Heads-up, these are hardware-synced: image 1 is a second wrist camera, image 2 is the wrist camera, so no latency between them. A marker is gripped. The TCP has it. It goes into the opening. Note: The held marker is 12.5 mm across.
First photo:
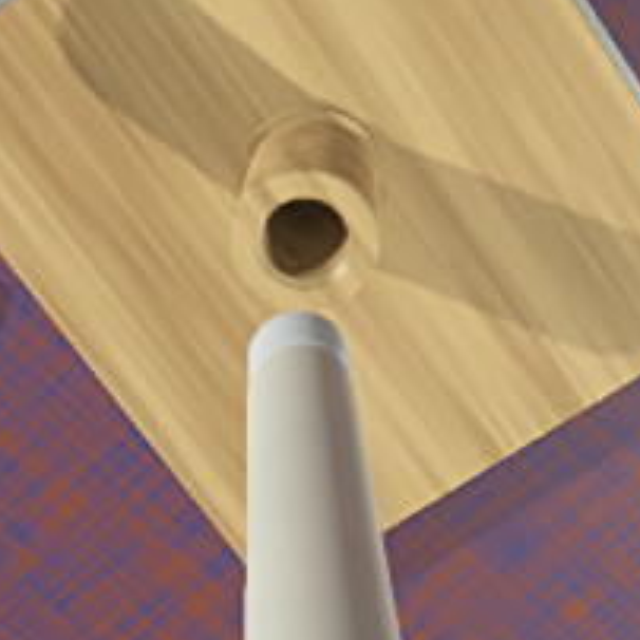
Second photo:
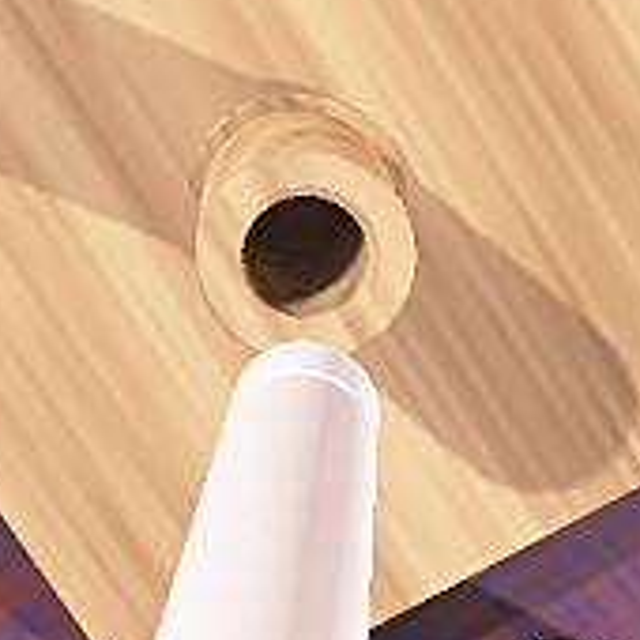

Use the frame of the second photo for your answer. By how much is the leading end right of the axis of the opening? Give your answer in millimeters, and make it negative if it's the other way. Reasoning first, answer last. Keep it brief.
Leading end at (305, 405), opening at (305, 260)
Gap along the axis ≈ 42.4 mm
Pushed straight in, it lands at (290, 278)
Its miss has a component of 13.6 px left
Scale that way ≈ 8.9 px/mm
Offset = 13.6 / 8.9 = 1.5 mm
Final answer: -1.5
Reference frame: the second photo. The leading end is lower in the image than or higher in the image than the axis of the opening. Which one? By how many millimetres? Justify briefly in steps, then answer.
Leading end at (305, 405), opening at (305, 260)
Gap along the axis ≈ 42.4 mm
Pushed straight in, it lands at (290, 278)
Its miss has a component of 18.4 px down in the image
Scale that way ≈ 8.54 px/mm
Offset = 18.4 / 8.54 = 2.2 mm
Final answer: 2.2 mm lower
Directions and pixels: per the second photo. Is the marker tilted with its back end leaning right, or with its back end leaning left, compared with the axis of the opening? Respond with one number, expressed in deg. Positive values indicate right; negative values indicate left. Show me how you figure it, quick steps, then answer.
Leading end at (305, 405)
30 mm back along its center line: (279, 552)
If it were straight, that would be at (323, 555)
The difference has a component of 44.3 px left
At about 14.7 px/mm, that's 44.3 / 14.7 = 3.0 mm
Its back end leans asin(3.0 / 30) = 6° that way, so its leading end points right
Final answer: -6
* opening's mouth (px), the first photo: (304, 242)
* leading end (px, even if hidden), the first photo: (298, 353)
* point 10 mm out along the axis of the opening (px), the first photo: (301, 266)
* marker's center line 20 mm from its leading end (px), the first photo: (305, 441)
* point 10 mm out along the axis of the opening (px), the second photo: (308, 283)
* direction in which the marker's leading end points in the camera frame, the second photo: [0.19, -0.27, 0.94]
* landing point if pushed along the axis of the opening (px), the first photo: (313, 229)
